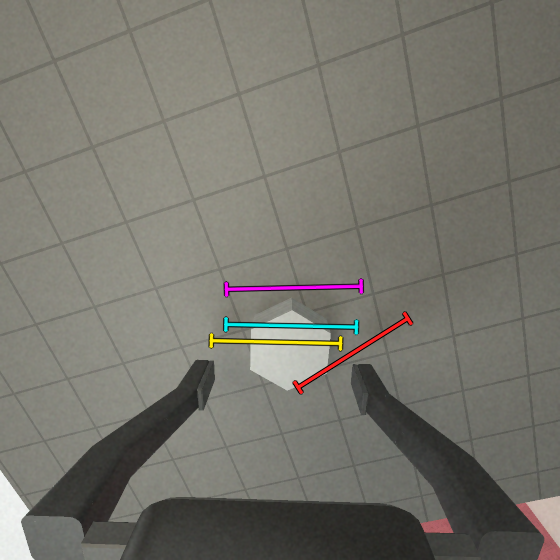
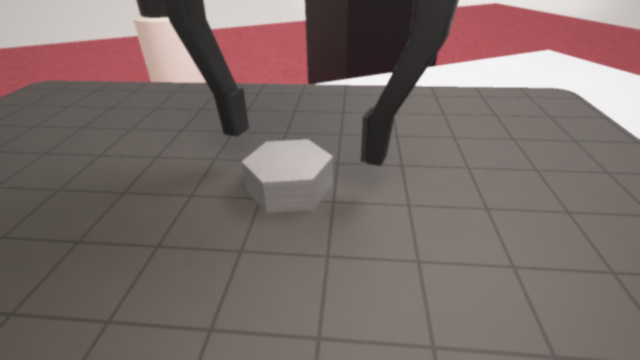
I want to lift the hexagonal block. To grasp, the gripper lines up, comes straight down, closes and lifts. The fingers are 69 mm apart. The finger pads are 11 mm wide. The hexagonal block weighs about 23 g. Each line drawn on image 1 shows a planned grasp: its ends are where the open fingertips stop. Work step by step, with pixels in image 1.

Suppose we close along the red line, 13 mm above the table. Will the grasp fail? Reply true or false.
Open fingertips: (298, 387) and (407, 318)
Way in: a finger hits the hexagonal block at (292, 386).
Answer: true
